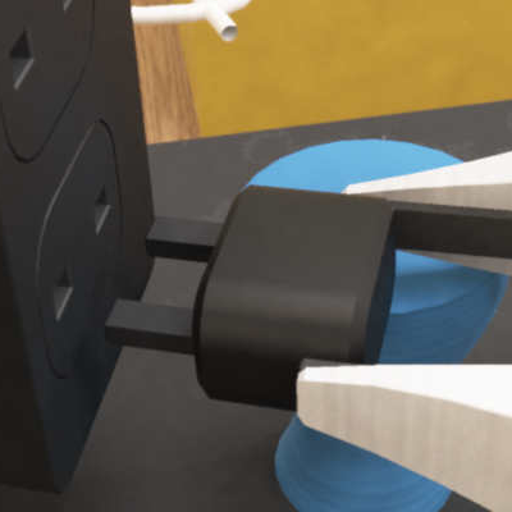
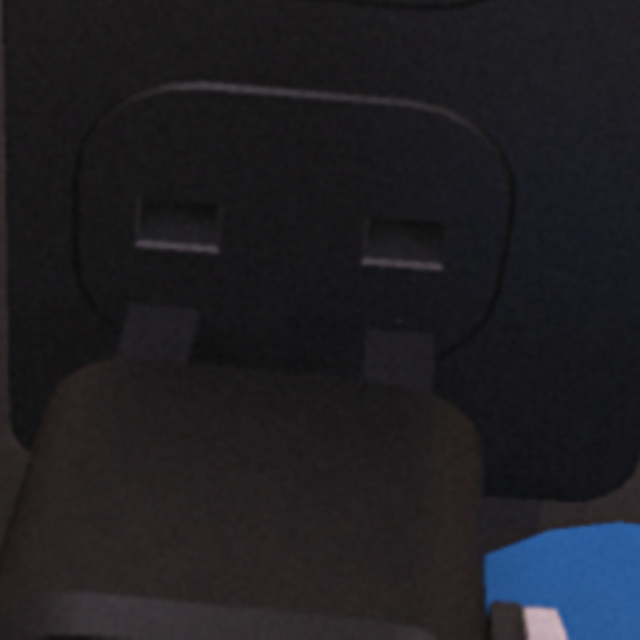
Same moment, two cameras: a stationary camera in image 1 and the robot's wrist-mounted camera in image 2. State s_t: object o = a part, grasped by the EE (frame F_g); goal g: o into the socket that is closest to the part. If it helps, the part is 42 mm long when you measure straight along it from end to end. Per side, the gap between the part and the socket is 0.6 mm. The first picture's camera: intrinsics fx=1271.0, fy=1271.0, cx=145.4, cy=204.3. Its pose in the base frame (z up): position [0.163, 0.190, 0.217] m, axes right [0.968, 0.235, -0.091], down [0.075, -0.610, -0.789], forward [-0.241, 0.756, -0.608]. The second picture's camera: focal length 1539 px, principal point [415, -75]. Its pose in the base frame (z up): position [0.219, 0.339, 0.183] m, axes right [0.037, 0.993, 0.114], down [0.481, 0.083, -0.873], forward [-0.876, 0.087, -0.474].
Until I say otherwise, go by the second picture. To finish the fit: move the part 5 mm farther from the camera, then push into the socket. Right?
No. That move goes the wrong way. Swing the part's rear end 2 deg right, pivoting on its leading end. Shift the part 5 mm closer to the camera. Then push it straight in.
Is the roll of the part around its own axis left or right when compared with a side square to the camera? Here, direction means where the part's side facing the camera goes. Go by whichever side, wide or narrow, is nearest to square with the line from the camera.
left
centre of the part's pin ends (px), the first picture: [130, 276]
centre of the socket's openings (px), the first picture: [83, 247]
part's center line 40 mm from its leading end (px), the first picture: [371, 306]
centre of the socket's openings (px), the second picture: [292, 234]
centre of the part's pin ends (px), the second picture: [281, 331]
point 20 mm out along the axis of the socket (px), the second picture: [279, 388]
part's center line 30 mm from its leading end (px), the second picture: [242, 603]
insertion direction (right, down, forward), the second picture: [-0.02, -0.48, 0.88]
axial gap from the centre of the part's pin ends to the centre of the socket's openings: 8 mm
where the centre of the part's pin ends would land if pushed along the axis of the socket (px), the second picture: [286, 276]
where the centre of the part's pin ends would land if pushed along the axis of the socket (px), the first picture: [86, 271]
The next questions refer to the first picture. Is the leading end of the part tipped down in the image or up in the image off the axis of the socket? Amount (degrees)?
up, 1 deg
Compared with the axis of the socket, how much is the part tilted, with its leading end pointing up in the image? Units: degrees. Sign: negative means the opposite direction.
1
